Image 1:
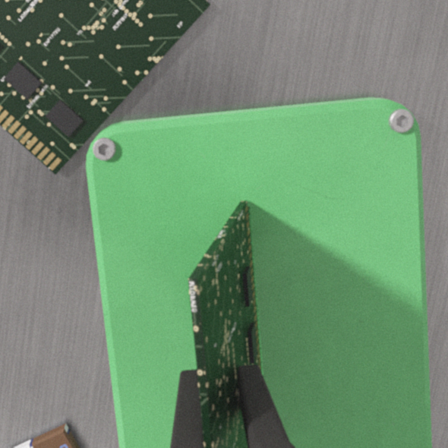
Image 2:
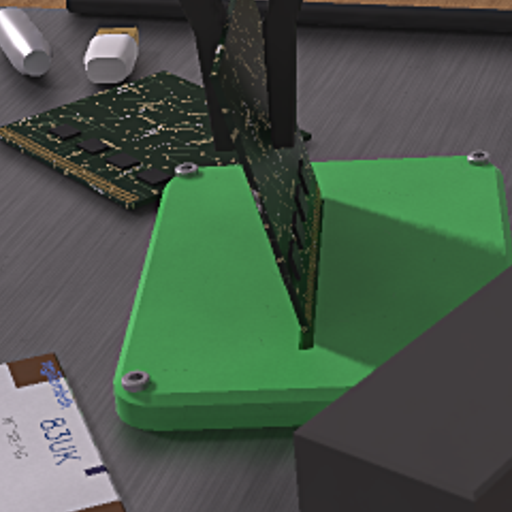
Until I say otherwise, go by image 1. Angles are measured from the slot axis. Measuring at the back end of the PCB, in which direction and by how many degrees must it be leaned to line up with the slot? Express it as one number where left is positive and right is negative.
-14°

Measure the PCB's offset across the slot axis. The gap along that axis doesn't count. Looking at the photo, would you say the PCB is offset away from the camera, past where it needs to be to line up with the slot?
No

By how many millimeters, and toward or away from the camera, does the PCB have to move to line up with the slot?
2 mm away from the camera.

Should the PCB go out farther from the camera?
Yes
